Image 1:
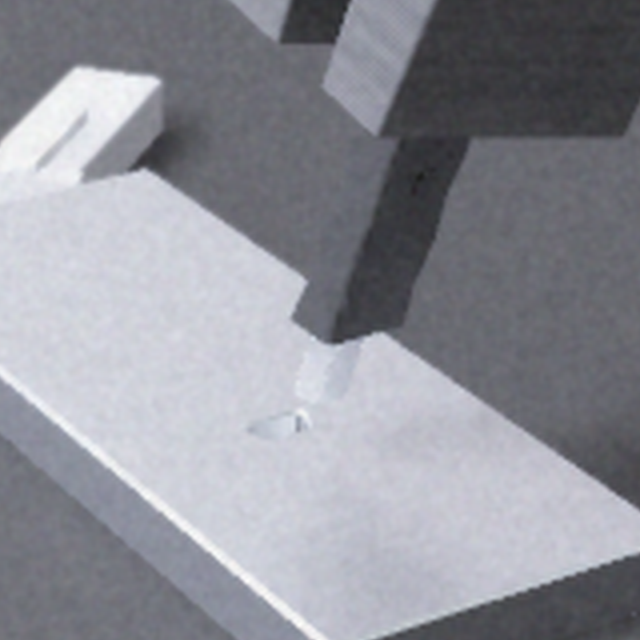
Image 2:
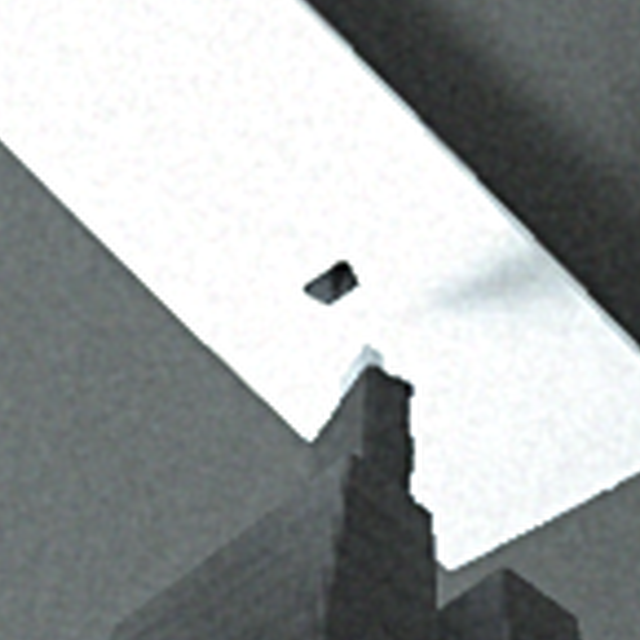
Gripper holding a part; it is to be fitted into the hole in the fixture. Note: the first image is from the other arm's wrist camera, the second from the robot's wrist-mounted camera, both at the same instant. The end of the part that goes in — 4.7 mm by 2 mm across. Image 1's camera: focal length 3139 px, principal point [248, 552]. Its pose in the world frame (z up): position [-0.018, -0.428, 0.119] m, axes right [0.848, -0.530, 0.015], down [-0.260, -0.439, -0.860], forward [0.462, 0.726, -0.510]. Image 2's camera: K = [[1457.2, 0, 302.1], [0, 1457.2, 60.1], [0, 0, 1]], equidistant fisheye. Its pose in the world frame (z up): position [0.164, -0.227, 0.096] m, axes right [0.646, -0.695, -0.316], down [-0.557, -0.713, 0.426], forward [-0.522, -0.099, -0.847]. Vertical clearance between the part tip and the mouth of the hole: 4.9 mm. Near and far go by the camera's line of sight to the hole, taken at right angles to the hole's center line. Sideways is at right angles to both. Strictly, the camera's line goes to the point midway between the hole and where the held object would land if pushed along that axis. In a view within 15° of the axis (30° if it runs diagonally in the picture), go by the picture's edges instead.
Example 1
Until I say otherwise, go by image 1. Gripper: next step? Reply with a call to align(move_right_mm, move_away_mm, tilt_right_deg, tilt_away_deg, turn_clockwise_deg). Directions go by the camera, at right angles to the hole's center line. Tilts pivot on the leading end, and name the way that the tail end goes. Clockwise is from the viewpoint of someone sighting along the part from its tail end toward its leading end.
align(-3.1, 4.1, -16, 1, 15)
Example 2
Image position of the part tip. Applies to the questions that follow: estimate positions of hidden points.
[321, 394]
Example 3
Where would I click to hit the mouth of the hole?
[279, 425]
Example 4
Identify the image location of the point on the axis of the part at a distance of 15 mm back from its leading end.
[384, 218]
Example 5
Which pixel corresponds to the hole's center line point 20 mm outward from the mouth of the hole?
[285, 182]
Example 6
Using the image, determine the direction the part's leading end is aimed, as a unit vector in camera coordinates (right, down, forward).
[-0.29, 0.81, 0.51]
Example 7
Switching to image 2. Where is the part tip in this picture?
[362, 365]
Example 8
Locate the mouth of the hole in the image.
[333, 285]
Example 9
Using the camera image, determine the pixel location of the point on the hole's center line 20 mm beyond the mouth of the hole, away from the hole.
[245, 446]
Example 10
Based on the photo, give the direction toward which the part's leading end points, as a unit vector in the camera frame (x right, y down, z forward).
[0.05, -0.41, 0.91]
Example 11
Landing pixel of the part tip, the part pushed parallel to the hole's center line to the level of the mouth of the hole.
[380, 328]
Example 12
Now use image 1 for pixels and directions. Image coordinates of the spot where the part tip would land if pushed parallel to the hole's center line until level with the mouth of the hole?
[319, 452]
